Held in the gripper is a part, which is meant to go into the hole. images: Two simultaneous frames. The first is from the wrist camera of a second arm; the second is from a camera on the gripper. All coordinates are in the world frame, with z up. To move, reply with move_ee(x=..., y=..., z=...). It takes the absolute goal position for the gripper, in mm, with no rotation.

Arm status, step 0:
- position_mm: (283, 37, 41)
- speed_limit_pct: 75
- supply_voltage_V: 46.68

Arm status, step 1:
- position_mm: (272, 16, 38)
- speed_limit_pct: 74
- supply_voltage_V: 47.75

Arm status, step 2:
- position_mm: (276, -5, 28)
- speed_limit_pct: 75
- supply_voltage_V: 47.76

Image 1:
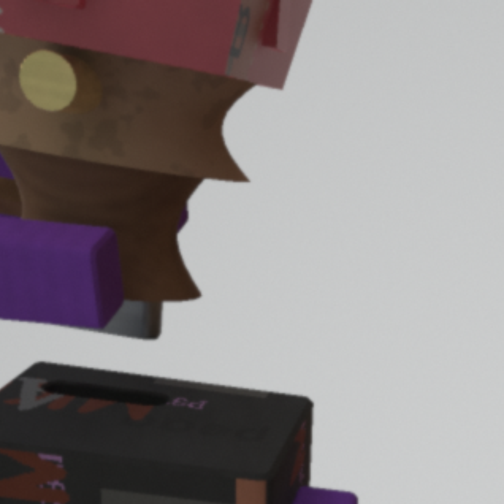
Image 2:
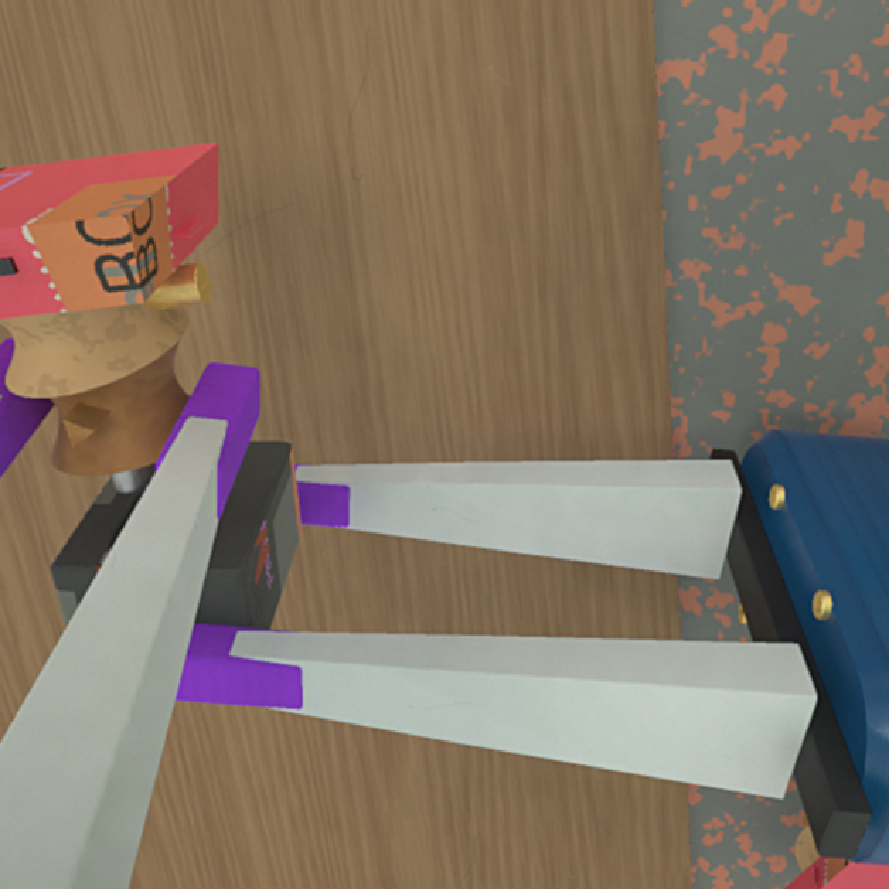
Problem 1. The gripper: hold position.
move_ee(x=276, y=-5, z=28)

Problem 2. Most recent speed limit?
75%

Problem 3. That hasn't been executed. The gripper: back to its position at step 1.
move_ee(x=272, y=16, z=38)
